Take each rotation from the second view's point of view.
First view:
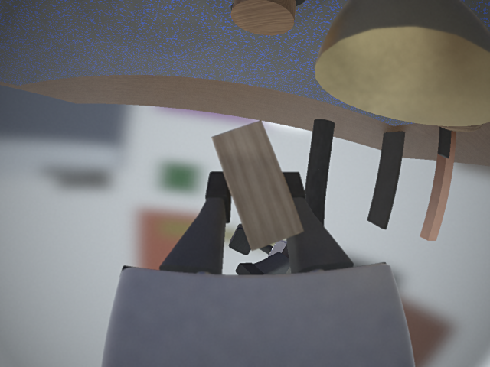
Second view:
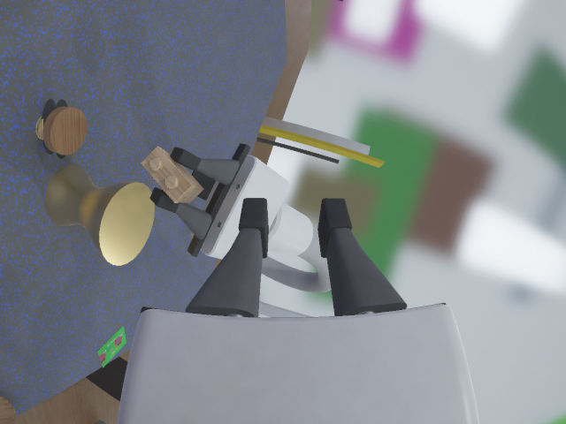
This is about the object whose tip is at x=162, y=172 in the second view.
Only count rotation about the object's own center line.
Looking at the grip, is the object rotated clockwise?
Yes

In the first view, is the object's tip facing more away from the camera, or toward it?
Away
